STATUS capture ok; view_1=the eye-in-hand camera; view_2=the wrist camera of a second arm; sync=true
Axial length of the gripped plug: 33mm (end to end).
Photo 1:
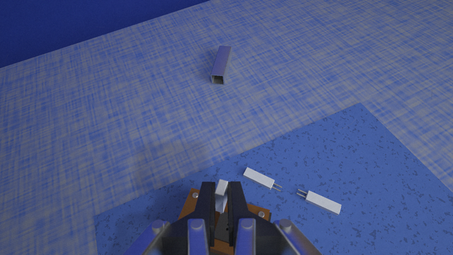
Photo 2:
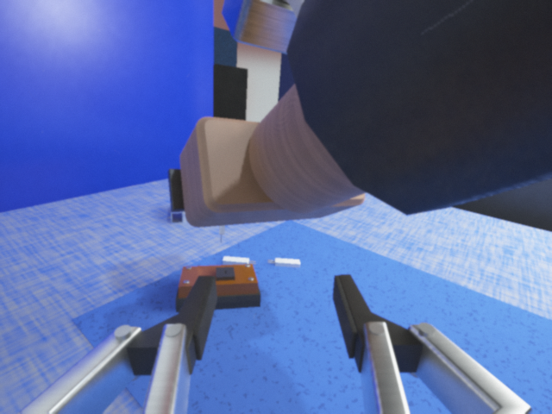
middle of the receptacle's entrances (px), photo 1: (227, 226)
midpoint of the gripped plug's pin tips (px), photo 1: (221, 210)
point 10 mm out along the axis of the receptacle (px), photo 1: (227, 221)
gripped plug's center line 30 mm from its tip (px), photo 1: (221, 189)
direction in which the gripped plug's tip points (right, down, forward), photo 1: [0.00, 0.62, 0.79]
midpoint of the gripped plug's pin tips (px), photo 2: (221, 241)
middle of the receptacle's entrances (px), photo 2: (225, 271)
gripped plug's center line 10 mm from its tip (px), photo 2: (221, 230)
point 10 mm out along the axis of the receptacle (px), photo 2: (225, 260)
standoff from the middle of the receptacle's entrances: 27 mm
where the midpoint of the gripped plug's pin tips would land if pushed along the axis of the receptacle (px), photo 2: (221, 272)
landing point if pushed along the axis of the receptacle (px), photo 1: (222, 225)

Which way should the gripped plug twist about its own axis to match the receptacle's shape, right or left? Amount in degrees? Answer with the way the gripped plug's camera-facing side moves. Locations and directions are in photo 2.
Hard to tell from this view: somewhere between 16° left and 18° right. I'd look again from closer, or from another side.

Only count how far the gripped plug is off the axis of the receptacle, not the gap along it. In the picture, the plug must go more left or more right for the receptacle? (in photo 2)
More right

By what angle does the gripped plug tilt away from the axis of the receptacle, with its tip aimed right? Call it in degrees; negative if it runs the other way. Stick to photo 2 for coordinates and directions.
-2

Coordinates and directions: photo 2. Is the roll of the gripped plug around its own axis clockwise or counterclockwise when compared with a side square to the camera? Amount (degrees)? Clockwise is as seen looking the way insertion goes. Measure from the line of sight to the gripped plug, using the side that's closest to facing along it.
Can't tell exactly from this view: somewhere between 34° clockwise and 43° counterclockwise. A closer look or another angle would help.

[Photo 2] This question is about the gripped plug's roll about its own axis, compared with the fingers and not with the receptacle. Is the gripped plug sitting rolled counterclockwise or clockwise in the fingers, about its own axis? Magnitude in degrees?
Can't tell exactly from this view: somewhere between 42° clockwise and 9° clockwise. I'd look again from closer, or from another side.

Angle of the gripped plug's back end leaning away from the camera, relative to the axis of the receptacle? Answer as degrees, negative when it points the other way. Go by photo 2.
-2
